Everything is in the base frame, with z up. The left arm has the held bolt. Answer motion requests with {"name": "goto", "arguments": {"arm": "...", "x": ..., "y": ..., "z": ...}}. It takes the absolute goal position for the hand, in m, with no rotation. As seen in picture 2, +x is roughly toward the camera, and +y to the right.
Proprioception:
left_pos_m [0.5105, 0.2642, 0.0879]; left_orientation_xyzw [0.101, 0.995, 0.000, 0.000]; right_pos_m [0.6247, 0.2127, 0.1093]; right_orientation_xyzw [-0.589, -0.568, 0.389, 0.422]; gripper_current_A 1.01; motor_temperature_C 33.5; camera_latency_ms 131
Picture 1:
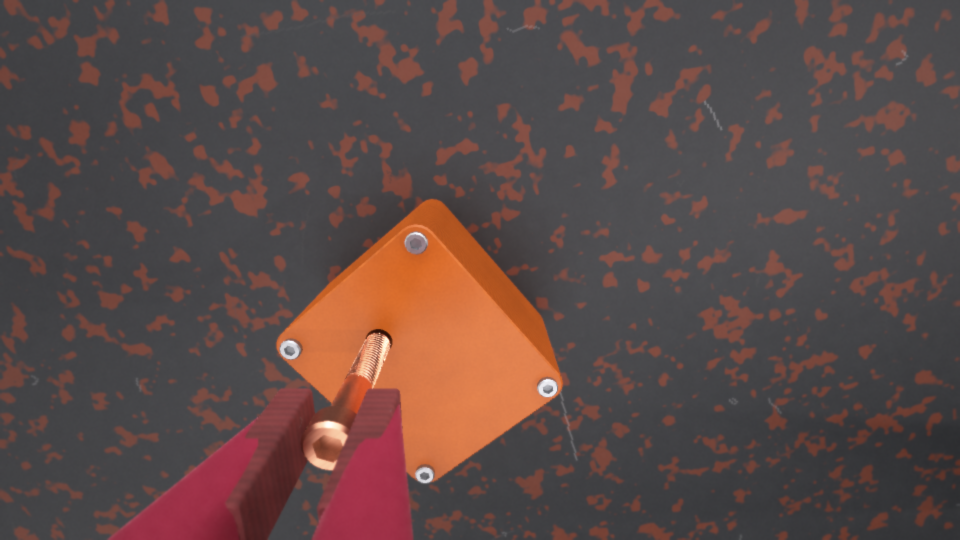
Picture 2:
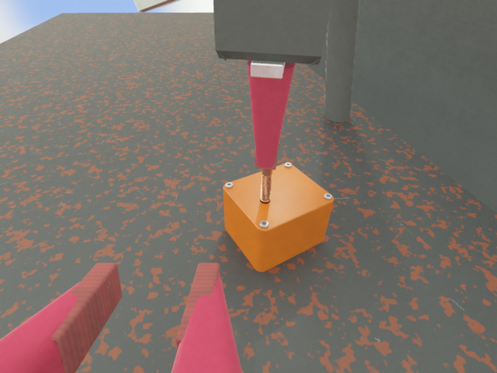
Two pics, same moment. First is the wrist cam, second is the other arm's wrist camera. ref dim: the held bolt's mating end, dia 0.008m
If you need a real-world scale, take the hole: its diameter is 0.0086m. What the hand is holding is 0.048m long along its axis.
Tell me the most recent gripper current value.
1.01 A
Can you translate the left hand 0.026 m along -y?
{"name": "goto", "arguments": {"arm": "left", "x": 0.5105, "y": 0.2382, "z": 0.0879}}
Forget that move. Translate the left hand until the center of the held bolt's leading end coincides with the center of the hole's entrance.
{"name": "goto", "arguments": {"arm": "left", "x": 0.5105, "y": 0.2642, "z": 0.0862}}
